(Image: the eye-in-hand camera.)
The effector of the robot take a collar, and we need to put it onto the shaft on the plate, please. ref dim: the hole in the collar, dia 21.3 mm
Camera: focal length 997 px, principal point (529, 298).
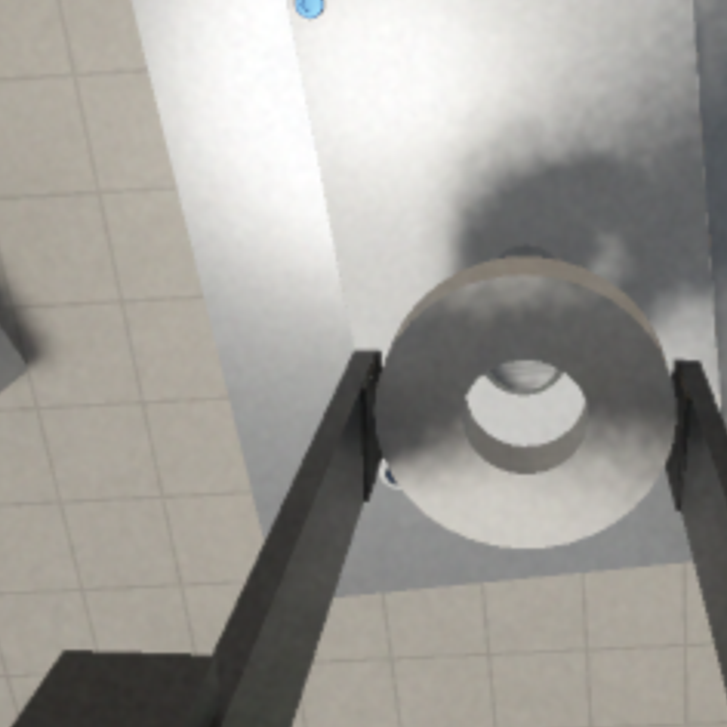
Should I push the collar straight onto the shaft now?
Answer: Yes. It's lined up and straight, so guide it straight on.
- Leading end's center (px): (526, 392)
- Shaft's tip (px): (523, 357)
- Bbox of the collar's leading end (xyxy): [384, 256, 668, 516]
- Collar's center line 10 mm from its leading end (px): (525, 417)
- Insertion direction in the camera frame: [0.01, -0.33, 0.94]
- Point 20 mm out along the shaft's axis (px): (521, 401)
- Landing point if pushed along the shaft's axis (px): (527, 355)
